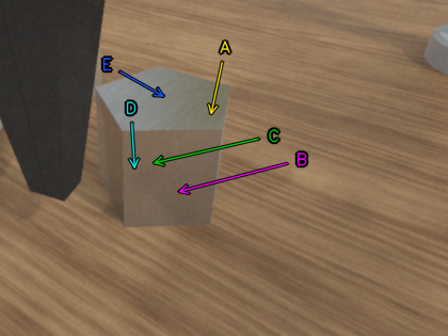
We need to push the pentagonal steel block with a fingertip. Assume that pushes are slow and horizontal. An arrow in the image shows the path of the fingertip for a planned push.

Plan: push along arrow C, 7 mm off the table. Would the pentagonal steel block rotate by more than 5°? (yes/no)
yes

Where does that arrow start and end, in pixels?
From (258, 138) to (154, 162)
